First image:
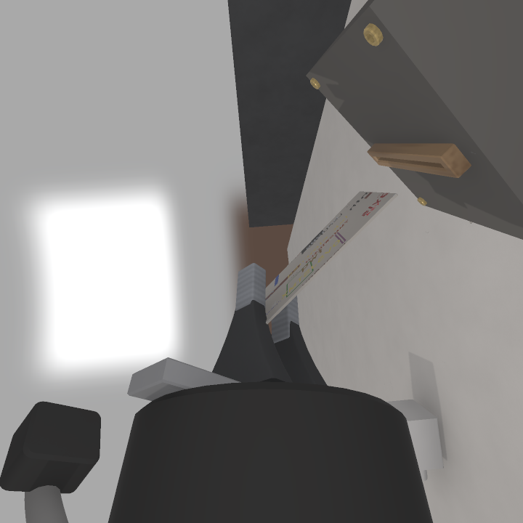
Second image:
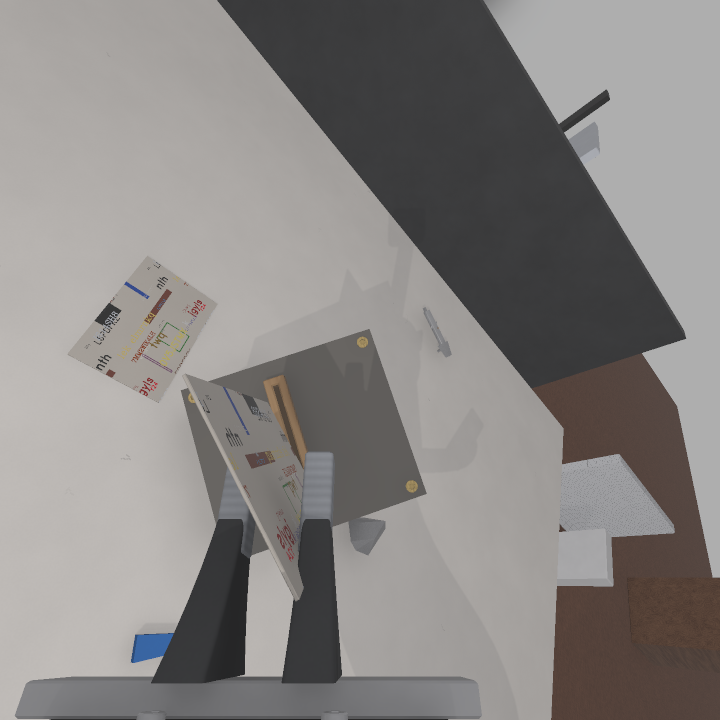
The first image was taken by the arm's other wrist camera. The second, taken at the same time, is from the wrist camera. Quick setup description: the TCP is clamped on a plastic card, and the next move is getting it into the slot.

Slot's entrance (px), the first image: [402, 162]
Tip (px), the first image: [375, 192]
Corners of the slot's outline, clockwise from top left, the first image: [374, 157], [440, 164], [444, 169], [377, 160]
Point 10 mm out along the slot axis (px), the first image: [383, 181]
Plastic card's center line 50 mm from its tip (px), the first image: [288, 280]
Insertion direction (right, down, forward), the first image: [0.67, -0.71, -0.23]
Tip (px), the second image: [297, 460]
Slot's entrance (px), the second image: [292, 442]
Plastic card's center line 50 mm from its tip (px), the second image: [272, 469]
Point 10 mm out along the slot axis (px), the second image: [288, 443]
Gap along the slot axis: 16.9 mm
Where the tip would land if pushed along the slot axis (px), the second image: [302, 457]
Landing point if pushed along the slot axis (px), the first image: [408, 159]
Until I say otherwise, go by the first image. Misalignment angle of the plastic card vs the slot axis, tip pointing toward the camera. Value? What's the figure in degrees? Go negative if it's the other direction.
0
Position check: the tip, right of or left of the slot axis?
Right
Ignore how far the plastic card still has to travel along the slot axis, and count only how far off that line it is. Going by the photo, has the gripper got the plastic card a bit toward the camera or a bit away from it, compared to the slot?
A bit toward the camera, 8.2 mm.
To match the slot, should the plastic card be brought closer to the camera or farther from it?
Farther
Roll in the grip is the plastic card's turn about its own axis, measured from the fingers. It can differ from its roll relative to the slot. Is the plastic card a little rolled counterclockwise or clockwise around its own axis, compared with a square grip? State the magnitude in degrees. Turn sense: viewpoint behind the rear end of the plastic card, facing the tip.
Counterclockwise, 30°
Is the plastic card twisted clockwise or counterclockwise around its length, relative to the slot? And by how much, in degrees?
Counterclockwise, 11°
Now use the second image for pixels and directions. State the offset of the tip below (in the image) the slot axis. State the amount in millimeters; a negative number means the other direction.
6.7
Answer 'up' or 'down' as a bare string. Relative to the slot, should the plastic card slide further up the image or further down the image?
up
